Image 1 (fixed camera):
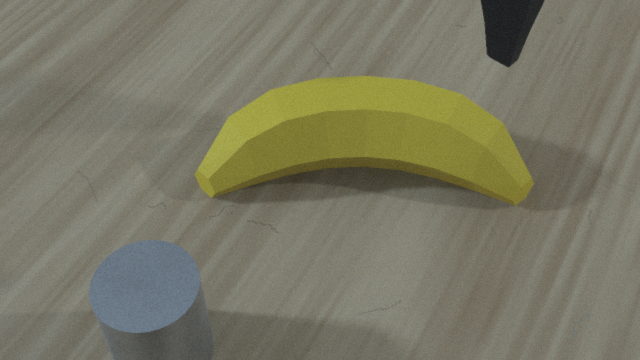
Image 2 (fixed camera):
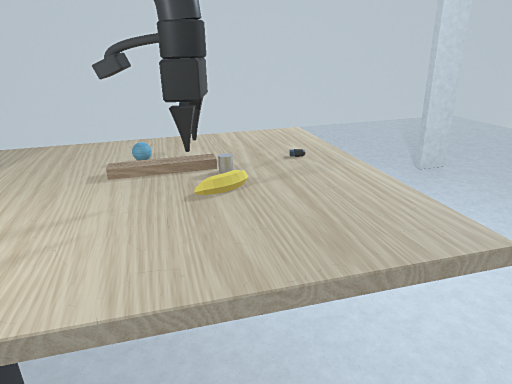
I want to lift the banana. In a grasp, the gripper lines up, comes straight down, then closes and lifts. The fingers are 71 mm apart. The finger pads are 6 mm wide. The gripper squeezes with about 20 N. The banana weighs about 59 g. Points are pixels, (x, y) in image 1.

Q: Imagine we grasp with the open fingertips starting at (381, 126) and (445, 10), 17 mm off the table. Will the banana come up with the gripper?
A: No.
